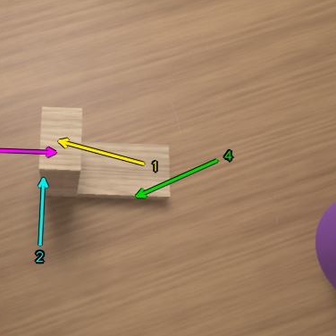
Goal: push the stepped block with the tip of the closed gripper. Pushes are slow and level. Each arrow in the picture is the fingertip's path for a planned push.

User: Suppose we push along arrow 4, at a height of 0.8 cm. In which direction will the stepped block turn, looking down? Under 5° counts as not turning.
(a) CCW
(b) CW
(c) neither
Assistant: b
